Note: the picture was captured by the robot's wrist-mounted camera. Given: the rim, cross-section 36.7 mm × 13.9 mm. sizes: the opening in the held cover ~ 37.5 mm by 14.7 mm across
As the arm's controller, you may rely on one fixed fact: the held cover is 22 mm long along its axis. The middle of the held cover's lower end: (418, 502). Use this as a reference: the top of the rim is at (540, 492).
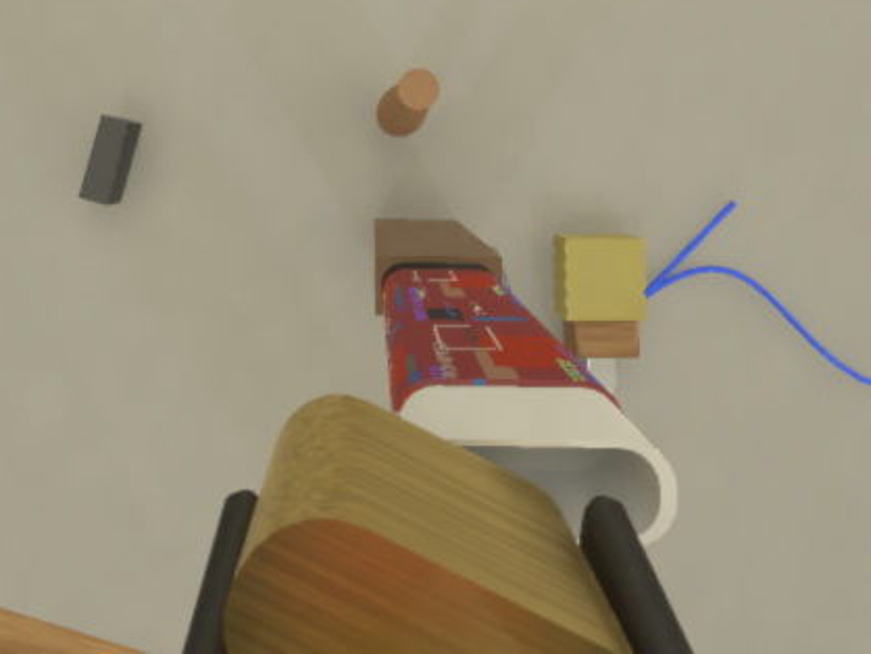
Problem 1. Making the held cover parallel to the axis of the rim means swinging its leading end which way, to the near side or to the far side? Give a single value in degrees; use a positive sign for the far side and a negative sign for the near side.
2
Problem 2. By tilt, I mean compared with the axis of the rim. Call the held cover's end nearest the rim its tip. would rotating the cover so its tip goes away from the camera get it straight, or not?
yes
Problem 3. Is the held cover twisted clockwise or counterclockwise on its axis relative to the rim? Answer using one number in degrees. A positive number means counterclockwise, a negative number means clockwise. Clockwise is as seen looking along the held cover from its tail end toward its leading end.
-26
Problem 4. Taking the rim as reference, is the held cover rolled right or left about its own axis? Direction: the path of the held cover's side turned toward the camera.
right
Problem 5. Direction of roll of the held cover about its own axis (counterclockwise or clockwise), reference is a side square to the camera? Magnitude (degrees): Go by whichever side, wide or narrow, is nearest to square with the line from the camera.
clockwise, 33 degrees
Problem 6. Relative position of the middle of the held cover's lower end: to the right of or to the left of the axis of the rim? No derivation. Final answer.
left
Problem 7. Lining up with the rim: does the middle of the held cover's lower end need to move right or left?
right
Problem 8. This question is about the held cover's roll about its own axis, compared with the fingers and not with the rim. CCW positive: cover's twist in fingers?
-26°
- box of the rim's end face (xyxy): [405, 439, 677, 546]
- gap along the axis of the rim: 1.5 mm
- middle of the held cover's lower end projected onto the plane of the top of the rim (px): (417, 495)
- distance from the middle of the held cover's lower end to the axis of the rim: 16.6 mm
